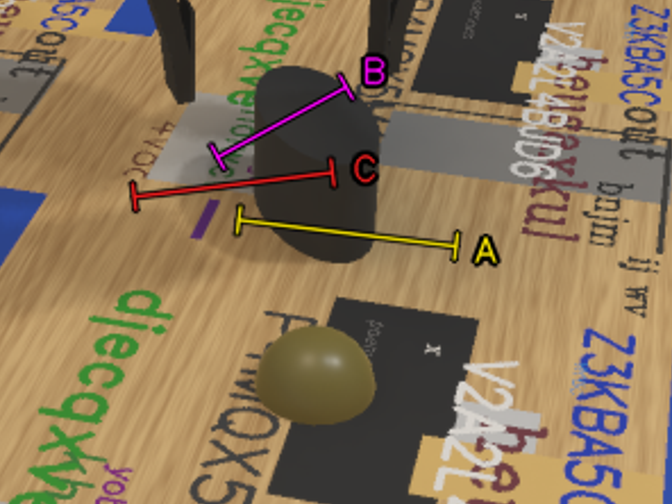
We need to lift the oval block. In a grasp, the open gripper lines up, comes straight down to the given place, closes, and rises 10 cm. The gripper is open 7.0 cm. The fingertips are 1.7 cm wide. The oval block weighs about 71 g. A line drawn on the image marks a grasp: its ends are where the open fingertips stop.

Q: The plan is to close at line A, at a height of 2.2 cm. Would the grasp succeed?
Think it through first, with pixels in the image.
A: Open fingertips: (238, 220) and (455, 246)
Way in: clear.
Between the pads: nothing. They close 0.5 cm to the side of it.
Answer: No
